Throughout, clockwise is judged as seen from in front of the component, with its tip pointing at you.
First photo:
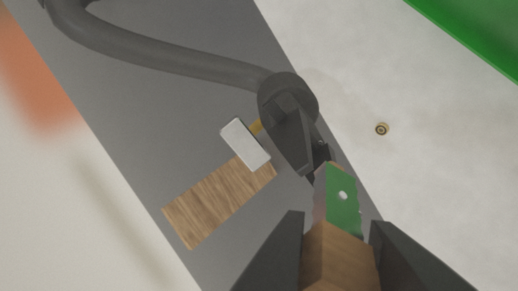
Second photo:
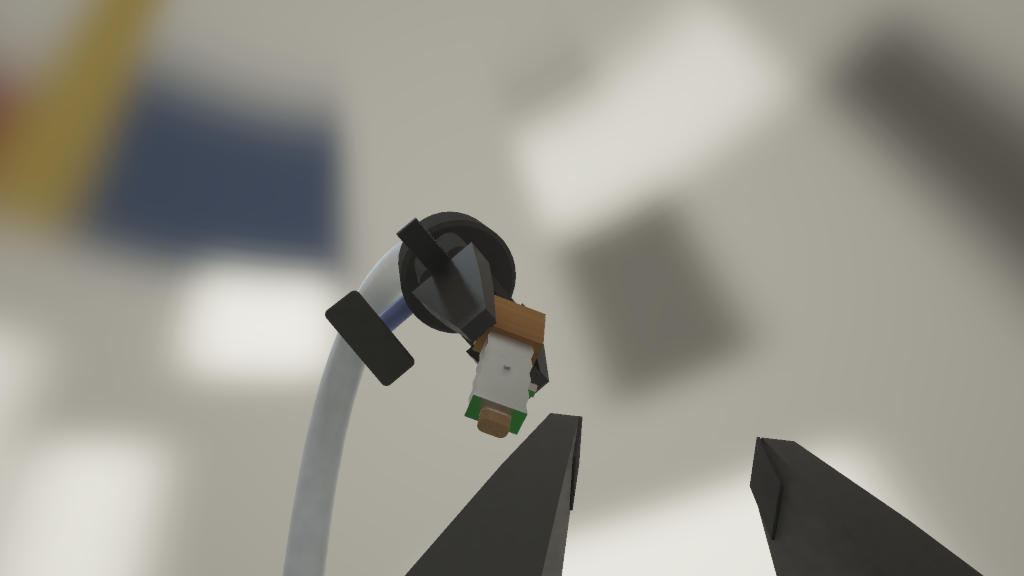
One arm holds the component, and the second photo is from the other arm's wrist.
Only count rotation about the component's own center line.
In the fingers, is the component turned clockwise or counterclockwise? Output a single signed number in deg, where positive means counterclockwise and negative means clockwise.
32
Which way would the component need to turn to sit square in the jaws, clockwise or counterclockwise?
Clockwise
